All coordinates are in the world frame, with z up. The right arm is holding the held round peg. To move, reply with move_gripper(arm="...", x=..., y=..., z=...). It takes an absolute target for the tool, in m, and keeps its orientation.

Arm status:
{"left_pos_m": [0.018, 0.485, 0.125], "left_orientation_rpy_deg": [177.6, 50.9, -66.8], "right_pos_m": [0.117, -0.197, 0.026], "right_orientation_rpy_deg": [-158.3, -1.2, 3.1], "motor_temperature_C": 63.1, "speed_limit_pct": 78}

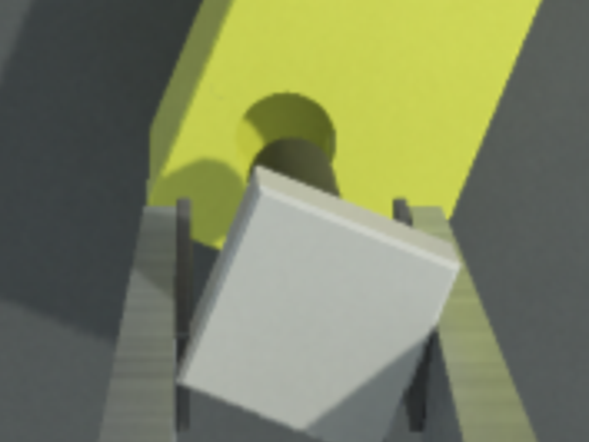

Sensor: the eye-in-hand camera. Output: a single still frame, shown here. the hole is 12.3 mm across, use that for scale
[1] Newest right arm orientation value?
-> [-158.3, -1.2, 3.1]
